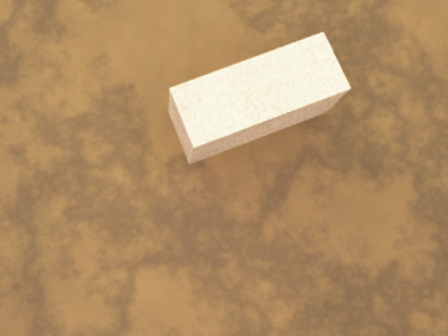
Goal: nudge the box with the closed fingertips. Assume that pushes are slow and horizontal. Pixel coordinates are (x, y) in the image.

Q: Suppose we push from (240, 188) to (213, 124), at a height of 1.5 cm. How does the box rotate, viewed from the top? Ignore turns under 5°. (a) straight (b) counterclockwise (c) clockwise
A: c
